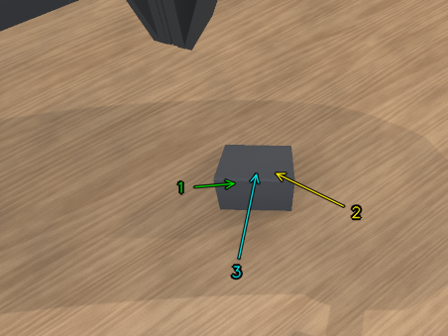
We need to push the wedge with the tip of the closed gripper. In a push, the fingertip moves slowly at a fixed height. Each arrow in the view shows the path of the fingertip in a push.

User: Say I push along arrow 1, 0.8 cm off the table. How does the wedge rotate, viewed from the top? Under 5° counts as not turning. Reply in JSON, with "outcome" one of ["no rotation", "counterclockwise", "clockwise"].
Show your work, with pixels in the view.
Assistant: The push goes from (194, 187) to (233, 183).
In the view, it goes mostly right.
The center of mass is at (256, 176). Projected to the push's height, it's at (256, 181).
The push's line passes through the center of mass.
Pushing right, through the center of mass, slides it with almost no turn.
Answer: {"outcome": "no rotation"}
